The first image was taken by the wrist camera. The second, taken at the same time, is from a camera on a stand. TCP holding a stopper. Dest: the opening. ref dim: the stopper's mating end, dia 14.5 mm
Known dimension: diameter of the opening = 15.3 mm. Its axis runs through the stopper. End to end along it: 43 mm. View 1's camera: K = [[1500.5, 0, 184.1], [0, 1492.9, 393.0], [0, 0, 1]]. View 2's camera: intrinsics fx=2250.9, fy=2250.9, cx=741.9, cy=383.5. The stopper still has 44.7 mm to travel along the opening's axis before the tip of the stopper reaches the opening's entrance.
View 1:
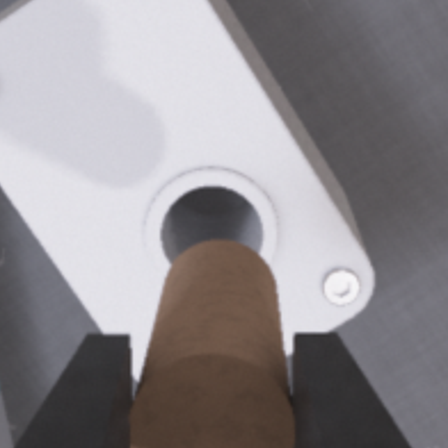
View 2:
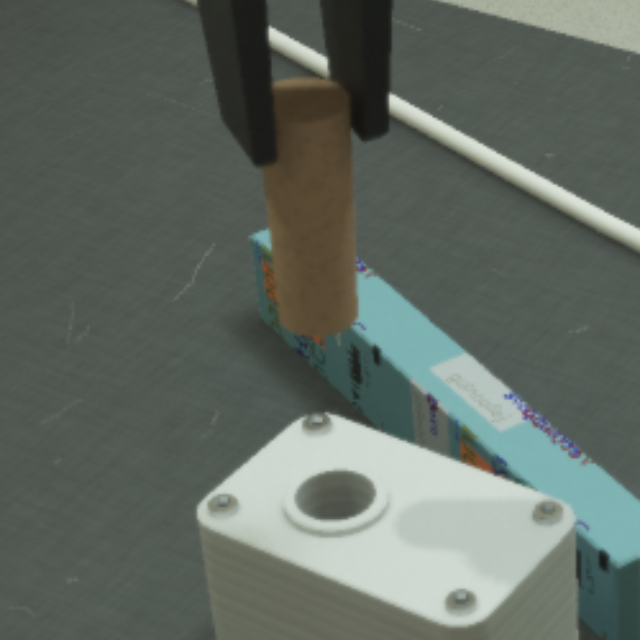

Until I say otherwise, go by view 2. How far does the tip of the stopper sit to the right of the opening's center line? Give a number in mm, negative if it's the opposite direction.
+0.4
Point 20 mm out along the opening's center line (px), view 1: (212, 273)
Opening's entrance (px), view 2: (335, 495)
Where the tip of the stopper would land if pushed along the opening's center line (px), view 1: (218, 205)
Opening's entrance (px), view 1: (211, 235)
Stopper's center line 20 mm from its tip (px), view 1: (216, 351)
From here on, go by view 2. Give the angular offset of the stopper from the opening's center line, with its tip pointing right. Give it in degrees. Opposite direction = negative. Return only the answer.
-1.4
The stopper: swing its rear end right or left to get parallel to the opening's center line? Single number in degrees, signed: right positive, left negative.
-1.4
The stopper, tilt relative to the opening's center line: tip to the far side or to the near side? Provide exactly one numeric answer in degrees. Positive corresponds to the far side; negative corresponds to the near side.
-0.4
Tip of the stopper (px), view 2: (318, 314)
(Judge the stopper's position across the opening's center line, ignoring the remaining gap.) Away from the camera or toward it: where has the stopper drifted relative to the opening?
Toward it
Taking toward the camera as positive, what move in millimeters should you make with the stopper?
-4.6 mm
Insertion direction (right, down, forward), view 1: [0.02, -0.36, 0.93]
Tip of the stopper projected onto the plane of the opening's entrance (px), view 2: (339, 510)
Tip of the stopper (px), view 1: (220, 295)
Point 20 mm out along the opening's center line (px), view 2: (326, 411)
